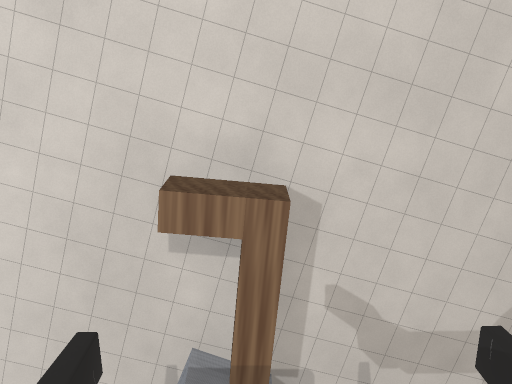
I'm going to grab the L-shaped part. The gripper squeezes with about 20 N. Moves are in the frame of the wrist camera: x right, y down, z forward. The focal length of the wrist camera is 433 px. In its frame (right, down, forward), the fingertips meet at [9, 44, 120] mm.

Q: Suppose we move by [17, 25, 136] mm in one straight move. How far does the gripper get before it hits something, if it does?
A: All the way

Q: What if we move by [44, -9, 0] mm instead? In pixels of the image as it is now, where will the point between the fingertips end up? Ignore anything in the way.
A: [449, 319]

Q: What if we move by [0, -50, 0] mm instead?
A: [289, 170]

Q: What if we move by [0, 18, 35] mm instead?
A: [282, 365]

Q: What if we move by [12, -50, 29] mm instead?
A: [317, 174]

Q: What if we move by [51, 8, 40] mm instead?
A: [418, 333]

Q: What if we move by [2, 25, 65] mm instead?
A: [283, 352]
